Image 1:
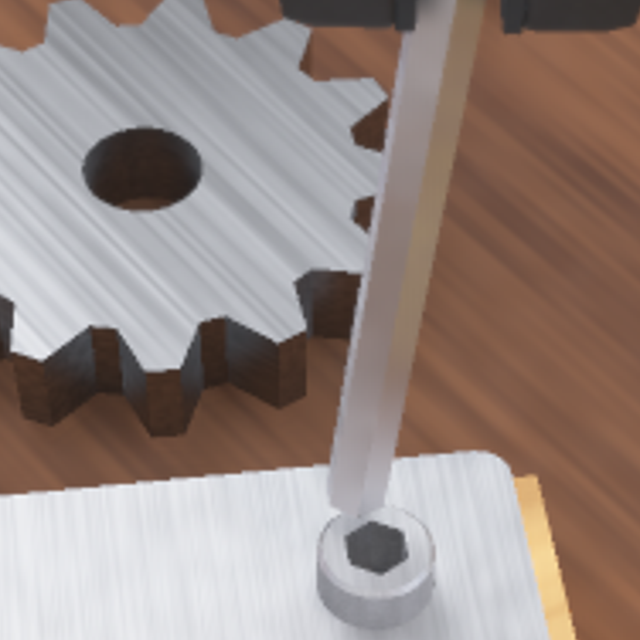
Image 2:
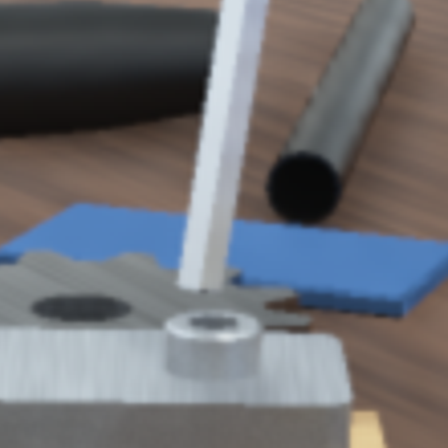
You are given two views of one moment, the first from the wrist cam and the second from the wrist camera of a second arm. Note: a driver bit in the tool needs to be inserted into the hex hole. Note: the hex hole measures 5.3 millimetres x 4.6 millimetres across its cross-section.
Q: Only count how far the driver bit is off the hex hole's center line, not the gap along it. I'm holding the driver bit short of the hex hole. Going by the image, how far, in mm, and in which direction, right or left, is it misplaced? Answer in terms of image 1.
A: 1.8 mm, left
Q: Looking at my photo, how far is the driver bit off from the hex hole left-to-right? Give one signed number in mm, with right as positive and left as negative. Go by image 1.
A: -1.8 mm
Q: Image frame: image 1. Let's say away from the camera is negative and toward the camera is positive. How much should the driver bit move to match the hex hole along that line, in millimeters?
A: +2.6 mm
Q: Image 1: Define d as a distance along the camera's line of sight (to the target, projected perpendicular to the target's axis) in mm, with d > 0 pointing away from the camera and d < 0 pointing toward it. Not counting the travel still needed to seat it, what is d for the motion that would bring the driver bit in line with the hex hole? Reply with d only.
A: -2.6
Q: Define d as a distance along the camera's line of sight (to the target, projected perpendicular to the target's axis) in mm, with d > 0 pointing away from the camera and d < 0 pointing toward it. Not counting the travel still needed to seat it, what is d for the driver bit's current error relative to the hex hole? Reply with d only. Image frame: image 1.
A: 2.6
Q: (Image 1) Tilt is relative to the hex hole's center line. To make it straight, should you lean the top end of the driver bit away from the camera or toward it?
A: toward
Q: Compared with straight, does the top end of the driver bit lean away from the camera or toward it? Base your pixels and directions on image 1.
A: away
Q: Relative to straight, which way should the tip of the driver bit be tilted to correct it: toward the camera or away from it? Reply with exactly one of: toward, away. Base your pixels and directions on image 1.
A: away
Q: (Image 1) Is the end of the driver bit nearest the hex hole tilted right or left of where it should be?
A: left
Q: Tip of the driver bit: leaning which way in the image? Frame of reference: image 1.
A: Left
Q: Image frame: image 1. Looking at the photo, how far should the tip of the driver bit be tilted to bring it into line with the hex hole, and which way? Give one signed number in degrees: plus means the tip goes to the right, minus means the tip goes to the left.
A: 6.4°
